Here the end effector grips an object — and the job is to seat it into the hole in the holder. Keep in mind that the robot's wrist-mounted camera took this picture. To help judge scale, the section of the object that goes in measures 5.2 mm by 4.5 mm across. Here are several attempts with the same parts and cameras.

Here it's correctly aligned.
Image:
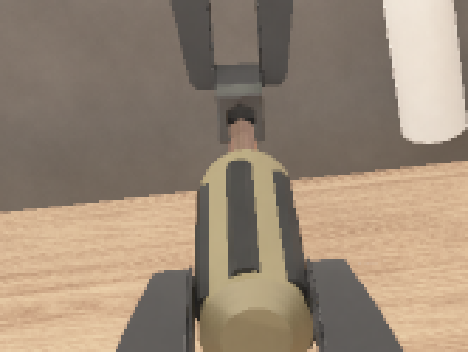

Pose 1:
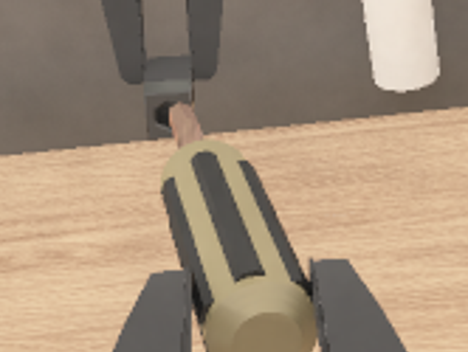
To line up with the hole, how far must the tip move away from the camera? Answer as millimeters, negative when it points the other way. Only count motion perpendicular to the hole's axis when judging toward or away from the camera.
5.1

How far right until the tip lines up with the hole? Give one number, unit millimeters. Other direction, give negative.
-2.2

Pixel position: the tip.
(180, 113)

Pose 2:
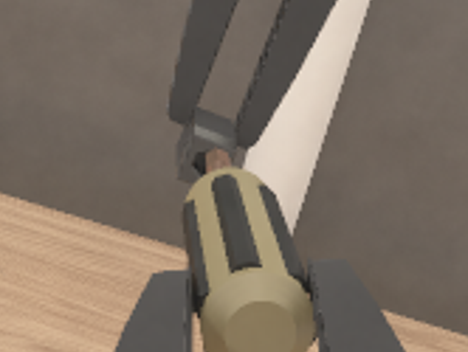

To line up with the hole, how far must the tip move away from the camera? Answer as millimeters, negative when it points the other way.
4.1

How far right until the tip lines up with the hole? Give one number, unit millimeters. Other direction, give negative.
-2.1

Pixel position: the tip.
(216, 160)

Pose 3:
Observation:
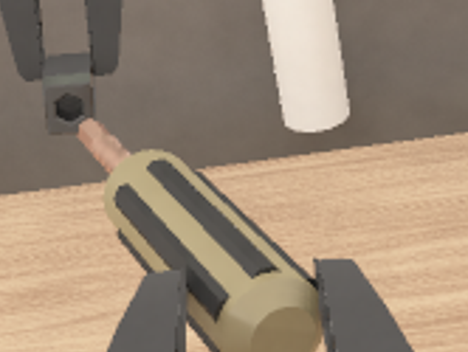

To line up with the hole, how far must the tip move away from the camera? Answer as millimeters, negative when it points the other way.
-0.3

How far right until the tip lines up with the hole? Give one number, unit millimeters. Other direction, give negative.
-4.1

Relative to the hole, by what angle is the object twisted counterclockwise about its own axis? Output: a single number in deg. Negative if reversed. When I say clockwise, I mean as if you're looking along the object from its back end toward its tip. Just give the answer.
-7.9

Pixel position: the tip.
(89, 130)

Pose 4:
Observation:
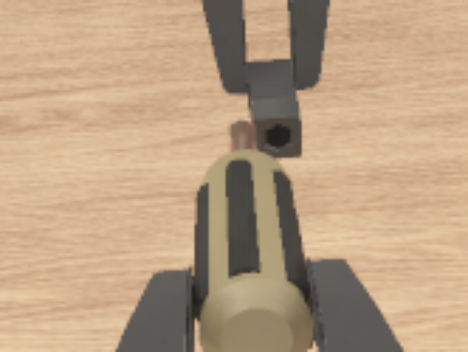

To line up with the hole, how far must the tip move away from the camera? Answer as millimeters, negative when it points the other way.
5.7

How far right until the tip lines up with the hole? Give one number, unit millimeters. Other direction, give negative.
7.0

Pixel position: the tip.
(241, 130)

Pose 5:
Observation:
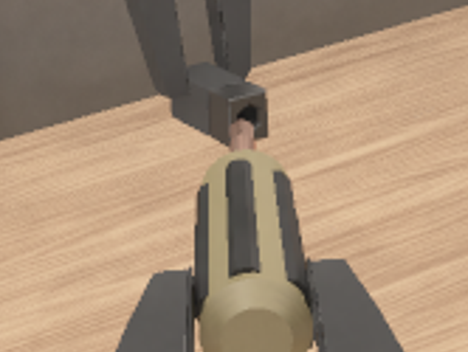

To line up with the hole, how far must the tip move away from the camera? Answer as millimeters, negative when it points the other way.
3.5

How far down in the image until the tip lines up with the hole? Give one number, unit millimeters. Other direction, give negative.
-2.8

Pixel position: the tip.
(241, 130)

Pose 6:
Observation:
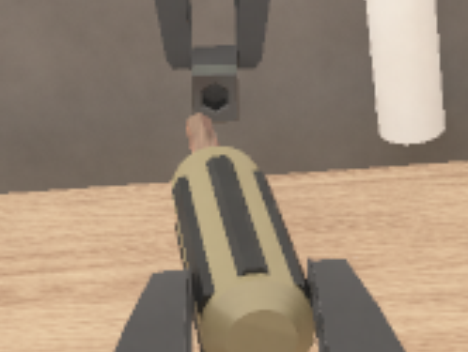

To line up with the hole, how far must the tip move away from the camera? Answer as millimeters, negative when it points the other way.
-0.9

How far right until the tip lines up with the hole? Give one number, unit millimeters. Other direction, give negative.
3.3

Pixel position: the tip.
(198, 124)

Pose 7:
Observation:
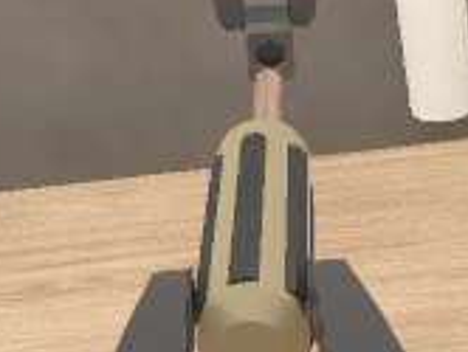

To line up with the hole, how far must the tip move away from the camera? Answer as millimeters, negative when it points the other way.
-1.0

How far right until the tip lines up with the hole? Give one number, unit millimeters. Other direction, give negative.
1.1

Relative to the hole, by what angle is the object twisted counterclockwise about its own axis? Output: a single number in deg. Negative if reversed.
0.0

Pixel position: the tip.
(268, 79)
